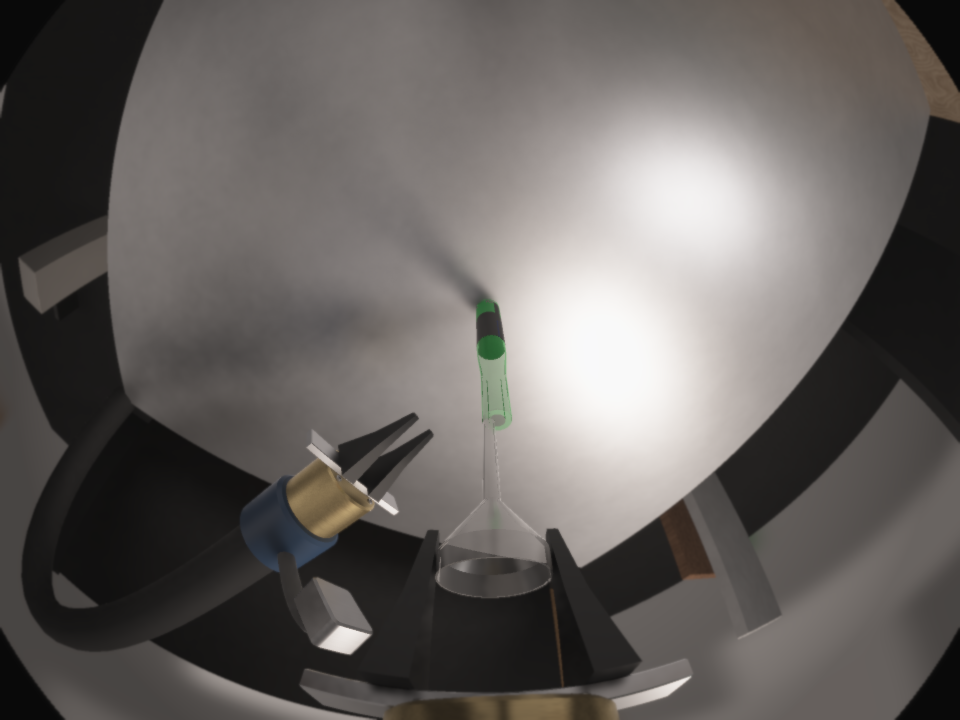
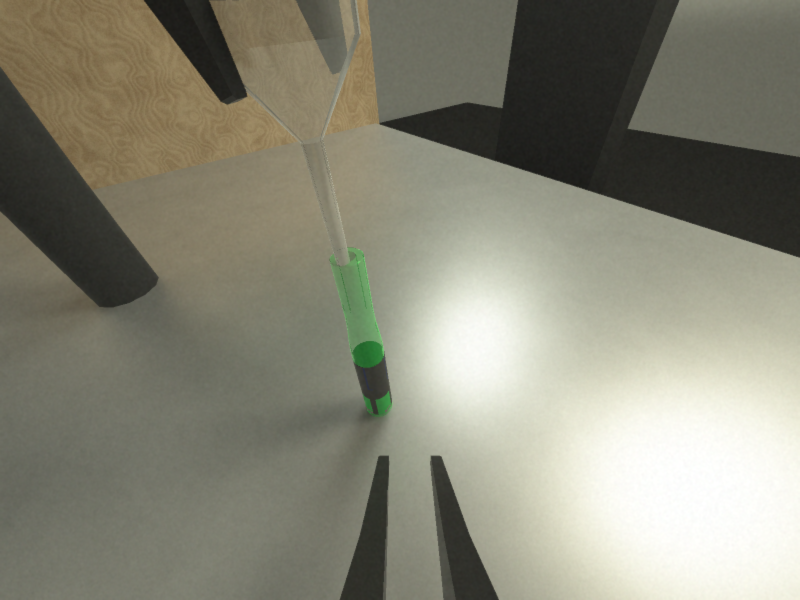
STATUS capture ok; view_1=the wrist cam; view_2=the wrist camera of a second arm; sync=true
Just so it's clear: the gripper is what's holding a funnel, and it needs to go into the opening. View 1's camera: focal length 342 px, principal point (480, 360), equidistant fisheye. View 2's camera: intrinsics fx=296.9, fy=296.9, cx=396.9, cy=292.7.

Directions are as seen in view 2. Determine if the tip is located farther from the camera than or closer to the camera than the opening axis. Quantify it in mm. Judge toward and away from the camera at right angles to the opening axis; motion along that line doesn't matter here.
Closer, 4 mm
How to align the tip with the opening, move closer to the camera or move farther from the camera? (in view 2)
Farther
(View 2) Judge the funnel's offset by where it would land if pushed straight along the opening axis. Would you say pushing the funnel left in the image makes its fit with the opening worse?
Yes
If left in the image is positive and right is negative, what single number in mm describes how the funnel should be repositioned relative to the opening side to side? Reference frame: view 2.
-2 mm
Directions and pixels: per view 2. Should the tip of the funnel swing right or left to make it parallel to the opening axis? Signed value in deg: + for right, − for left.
-1
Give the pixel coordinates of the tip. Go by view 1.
(489, 422)
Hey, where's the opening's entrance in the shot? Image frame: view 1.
(497, 420)
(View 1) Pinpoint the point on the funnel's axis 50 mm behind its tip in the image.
(491, 504)
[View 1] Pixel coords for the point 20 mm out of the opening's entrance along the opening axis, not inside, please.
(499, 449)
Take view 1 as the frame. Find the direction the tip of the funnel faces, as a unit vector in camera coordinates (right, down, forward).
[0.00, -0.53, 0.85]
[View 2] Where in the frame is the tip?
(343, 261)
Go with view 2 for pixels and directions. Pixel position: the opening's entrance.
(346, 256)
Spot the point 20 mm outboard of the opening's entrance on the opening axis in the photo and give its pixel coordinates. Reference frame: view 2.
(337, 215)
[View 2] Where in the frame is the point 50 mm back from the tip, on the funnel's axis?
(310, 136)
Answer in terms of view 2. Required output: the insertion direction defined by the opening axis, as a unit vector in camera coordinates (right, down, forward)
[0.07, 0.74, 0.67]
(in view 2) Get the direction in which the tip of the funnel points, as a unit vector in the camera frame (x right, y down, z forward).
[0.09, 0.74, 0.67]
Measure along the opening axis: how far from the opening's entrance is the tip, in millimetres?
0 mm
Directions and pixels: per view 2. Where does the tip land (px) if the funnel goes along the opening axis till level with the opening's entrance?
(343, 262)
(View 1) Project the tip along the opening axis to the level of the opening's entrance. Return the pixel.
(488, 422)
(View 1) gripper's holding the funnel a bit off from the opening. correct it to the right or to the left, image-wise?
to the right
